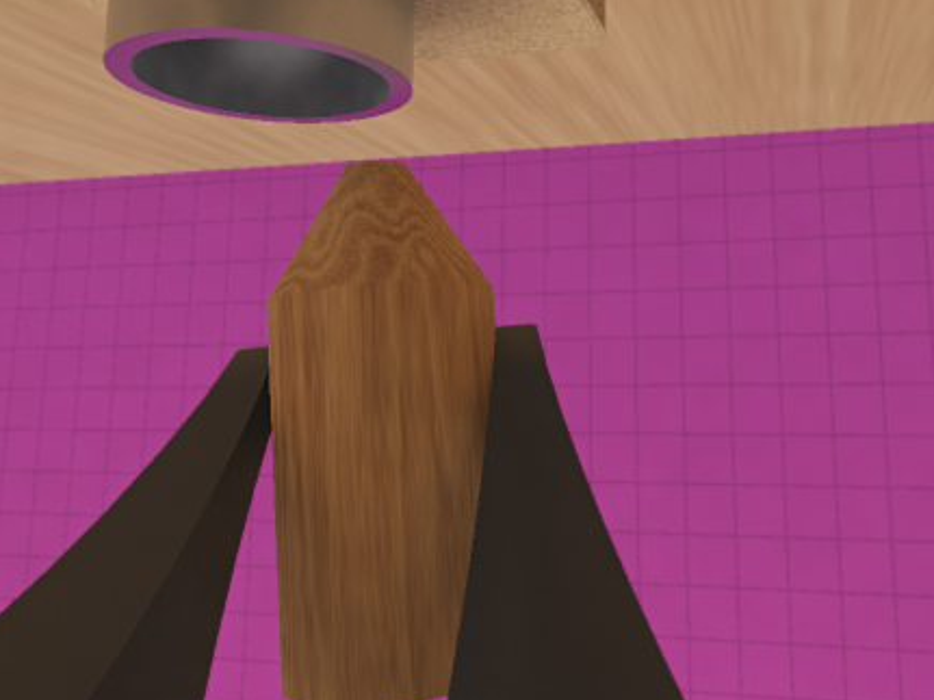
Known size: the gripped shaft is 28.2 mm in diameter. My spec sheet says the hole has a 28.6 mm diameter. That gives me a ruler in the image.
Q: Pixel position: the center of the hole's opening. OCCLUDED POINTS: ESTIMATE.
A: [266, 83]
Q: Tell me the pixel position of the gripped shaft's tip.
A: [376, 166]
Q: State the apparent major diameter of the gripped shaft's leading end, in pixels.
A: 61 px
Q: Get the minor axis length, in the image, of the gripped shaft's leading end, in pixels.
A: 13 px
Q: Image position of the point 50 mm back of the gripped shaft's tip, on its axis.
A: [397, 561]
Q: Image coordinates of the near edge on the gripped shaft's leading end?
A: [378, 160]
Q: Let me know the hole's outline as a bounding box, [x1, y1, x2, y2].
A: [130, 38, 390, 117]
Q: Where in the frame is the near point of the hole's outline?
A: [259, 40]
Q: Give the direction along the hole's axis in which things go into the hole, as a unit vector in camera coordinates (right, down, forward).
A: [-0.01, -0.99, 0.16]
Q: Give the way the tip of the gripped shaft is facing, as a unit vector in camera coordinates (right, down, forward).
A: [-0.09, -0.99, 0.13]
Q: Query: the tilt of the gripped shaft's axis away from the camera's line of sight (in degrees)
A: 78°
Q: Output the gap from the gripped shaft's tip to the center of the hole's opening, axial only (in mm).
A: 7 mm
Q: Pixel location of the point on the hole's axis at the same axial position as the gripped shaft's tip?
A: [263, 140]
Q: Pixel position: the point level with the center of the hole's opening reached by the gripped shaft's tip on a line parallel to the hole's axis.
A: [377, 115]
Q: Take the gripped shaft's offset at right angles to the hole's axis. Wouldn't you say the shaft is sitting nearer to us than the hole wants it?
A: No
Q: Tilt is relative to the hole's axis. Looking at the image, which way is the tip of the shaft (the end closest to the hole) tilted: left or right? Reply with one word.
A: left
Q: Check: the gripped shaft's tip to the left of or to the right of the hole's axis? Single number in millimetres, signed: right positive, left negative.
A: 13
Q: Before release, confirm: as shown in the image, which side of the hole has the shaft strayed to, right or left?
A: Right
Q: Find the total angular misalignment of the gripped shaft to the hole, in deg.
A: 5°
